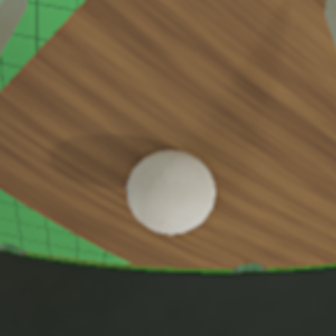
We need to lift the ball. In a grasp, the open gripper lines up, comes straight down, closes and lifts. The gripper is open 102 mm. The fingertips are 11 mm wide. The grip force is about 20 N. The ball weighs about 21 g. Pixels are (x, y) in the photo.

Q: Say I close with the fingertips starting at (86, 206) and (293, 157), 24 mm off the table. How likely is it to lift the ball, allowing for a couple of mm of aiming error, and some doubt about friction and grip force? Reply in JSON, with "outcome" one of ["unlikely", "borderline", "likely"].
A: {"outcome": "likely"}
